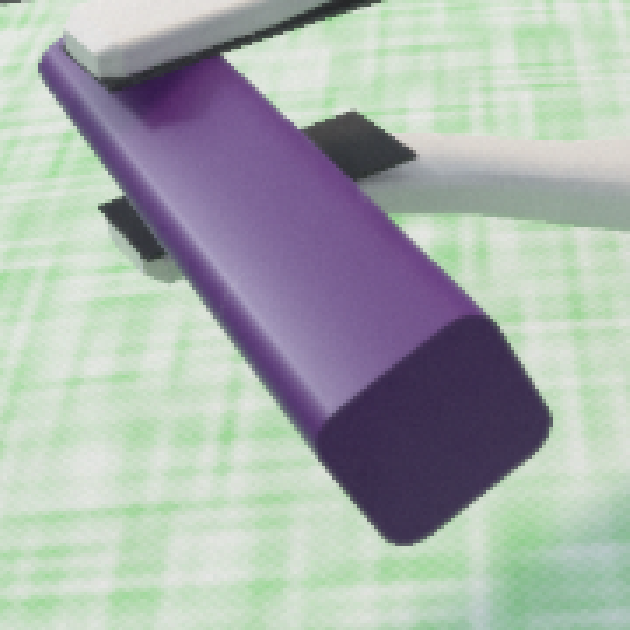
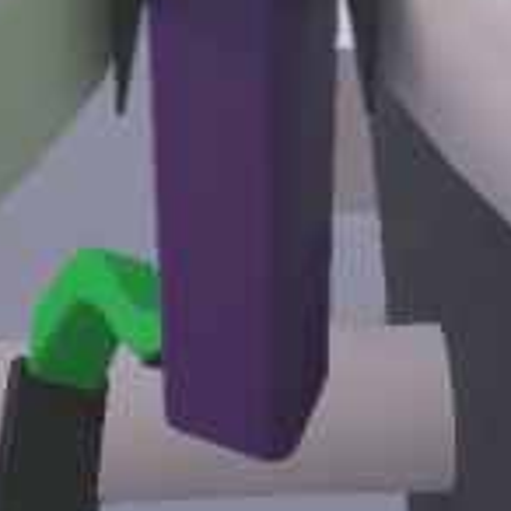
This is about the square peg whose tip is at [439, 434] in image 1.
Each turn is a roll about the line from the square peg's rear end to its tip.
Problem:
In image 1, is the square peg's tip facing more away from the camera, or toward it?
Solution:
toward
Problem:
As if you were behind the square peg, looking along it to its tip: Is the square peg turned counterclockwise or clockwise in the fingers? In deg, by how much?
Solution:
clockwise, 22°
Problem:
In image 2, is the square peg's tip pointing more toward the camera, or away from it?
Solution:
away
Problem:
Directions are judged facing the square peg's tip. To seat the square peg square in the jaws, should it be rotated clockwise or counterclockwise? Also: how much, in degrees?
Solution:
clockwise, 22°
